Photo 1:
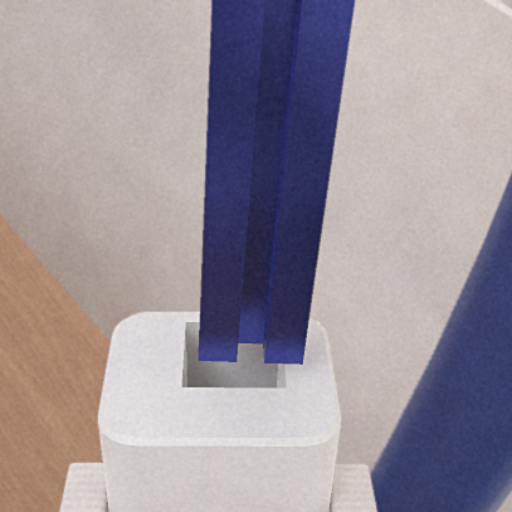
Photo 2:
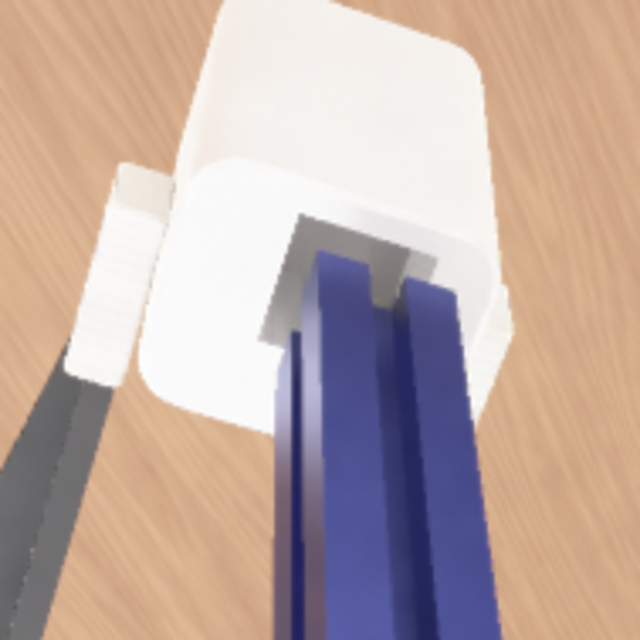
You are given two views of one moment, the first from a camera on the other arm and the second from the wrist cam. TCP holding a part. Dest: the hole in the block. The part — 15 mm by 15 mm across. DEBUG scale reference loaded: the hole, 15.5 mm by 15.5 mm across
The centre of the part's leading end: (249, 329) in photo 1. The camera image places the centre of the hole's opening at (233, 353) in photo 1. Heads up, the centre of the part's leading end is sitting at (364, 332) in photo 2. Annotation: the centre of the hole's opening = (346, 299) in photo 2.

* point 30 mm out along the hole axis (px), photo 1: (237, 180)
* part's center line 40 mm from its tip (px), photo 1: (271, 71)
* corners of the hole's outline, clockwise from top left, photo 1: (185, 322), (280, 322), (286, 388), (181, 387)
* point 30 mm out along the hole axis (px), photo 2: (342, 436)
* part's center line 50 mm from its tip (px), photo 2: (380, 600)
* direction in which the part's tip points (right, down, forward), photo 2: [-0.06, -0.62, 0.78]
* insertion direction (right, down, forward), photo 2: [-0.02, -0.60, 0.80]
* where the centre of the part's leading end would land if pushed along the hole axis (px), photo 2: (364, 310)
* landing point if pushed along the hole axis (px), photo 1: (248, 356)
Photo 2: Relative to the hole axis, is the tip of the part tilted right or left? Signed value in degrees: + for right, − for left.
-2
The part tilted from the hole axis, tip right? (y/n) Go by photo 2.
no
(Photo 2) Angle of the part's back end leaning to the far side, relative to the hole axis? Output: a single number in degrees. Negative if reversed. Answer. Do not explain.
1
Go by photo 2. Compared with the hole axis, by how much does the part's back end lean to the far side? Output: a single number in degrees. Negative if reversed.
1
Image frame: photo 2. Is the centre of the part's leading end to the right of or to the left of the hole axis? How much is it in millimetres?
right, 2.0 mm
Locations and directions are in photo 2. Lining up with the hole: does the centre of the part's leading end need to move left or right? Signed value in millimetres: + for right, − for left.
-2.0
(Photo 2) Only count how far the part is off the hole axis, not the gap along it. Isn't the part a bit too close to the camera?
No
